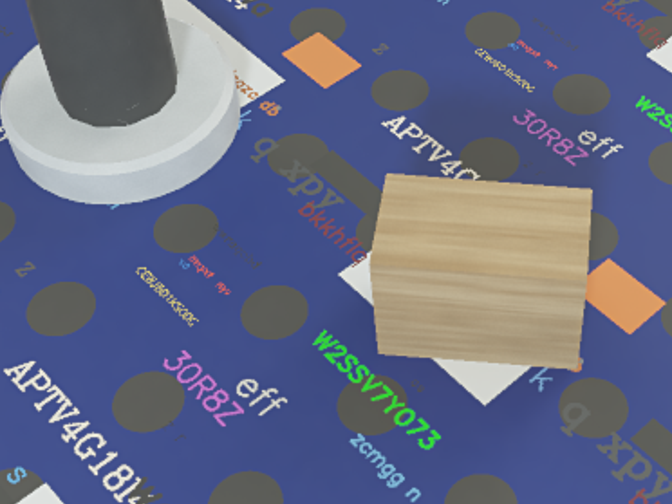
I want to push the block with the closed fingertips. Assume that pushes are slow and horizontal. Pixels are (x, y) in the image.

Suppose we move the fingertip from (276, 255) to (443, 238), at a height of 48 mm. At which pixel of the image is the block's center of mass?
(483, 273)

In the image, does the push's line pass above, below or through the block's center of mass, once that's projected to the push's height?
Through it

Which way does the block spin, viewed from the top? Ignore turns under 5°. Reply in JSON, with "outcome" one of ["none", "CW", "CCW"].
{"outcome": "none"}
